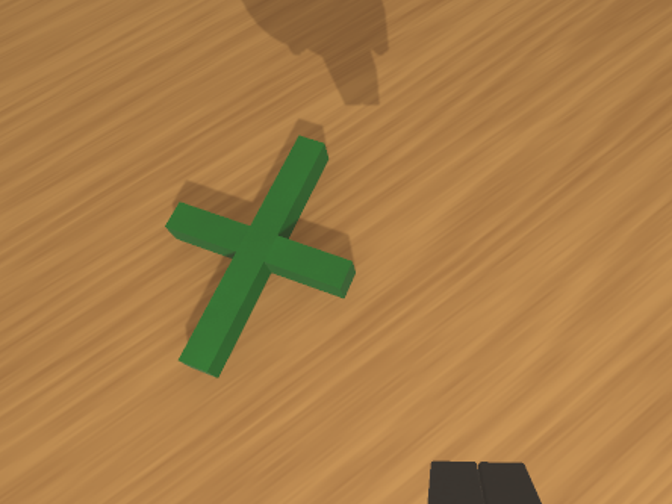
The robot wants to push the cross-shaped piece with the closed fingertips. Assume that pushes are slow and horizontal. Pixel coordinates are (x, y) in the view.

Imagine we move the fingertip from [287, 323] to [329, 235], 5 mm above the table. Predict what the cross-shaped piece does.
It slides, and turns counterclockwise by about 30° (seen from above).
